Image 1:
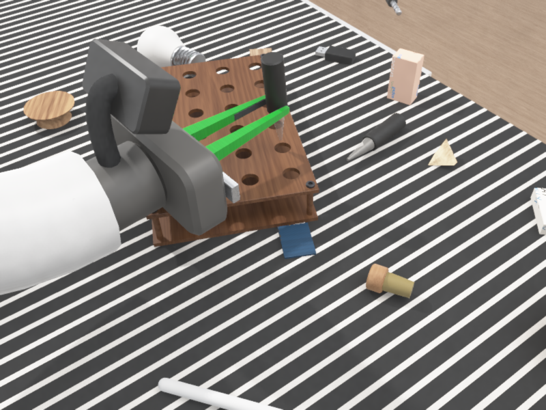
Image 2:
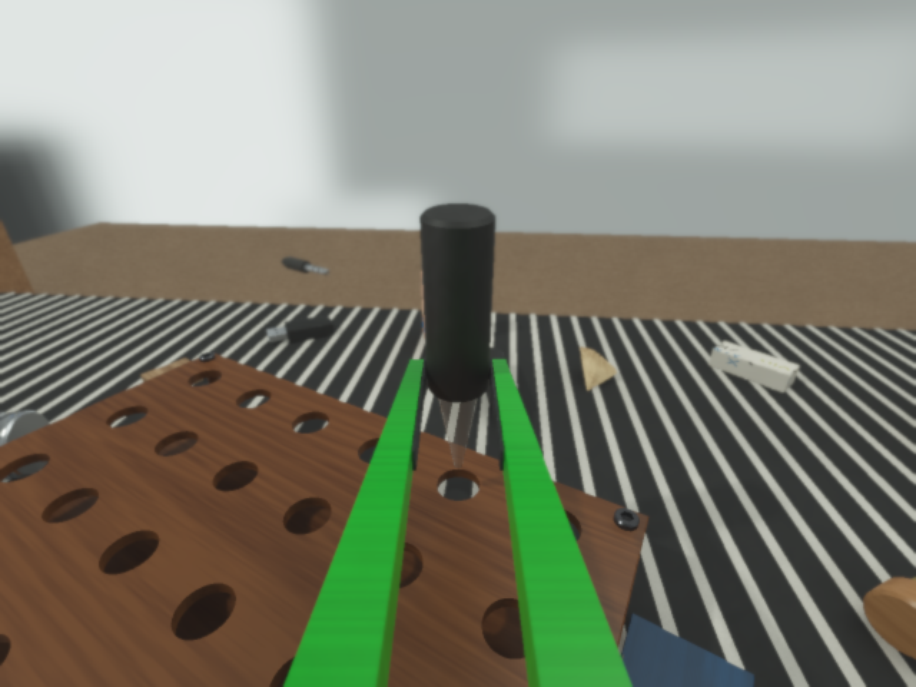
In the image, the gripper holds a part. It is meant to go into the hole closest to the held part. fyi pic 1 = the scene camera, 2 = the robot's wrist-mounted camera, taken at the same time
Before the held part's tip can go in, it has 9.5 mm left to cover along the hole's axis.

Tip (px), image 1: [280, 139]
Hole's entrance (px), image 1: [282, 147]
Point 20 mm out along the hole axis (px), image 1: [282, 127]
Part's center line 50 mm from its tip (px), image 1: [275, 88]
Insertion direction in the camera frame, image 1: [0.03, 0.71, 0.70]
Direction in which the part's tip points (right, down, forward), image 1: [0.09, 0.67, 0.74]
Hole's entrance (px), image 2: [458, 484]
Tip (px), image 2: [458, 465]
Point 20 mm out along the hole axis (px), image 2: [458, 433]
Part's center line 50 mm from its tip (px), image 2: [457, 320]
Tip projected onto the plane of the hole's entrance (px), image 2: [458, 488]
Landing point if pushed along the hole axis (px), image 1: [280, 148]
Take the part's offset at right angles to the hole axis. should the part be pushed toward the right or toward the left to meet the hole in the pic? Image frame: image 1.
toward the right
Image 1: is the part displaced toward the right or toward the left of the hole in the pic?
toward the left
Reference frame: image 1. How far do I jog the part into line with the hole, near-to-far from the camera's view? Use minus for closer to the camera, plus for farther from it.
+1 mm
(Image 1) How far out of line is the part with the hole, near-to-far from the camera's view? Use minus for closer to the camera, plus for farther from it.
-1 mm
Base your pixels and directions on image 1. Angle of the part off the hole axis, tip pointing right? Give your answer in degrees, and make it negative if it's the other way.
4
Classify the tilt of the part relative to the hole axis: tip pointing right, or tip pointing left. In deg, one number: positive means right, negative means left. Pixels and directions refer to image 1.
4
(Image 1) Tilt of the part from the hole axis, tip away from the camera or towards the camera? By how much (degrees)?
Away, 3°
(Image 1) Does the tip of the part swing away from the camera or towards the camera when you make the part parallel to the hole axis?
Towards
